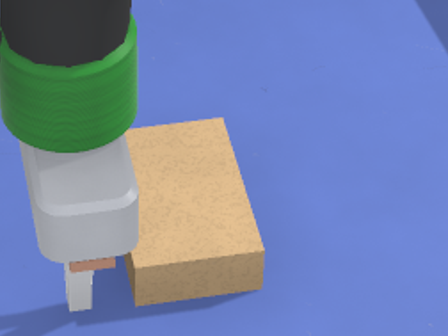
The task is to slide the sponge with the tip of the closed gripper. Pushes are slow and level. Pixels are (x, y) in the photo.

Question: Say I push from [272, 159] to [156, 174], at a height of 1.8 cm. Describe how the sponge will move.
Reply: It slides, and turns counterclockwise by about 30° (seen from above).
